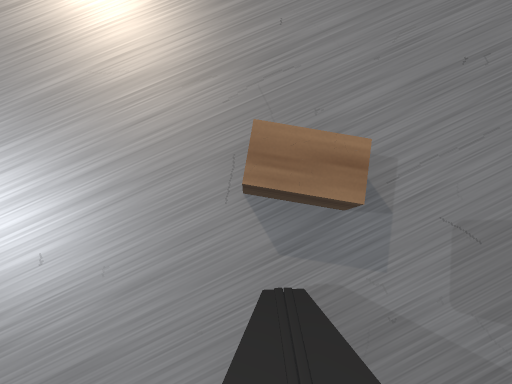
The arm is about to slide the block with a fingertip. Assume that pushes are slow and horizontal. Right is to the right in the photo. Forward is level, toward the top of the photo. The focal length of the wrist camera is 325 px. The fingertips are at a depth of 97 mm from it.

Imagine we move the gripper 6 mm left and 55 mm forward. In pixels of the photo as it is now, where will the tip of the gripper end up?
[262, 127]

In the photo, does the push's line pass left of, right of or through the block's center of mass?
Left of it

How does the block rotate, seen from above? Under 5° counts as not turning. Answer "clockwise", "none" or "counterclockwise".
clockwise
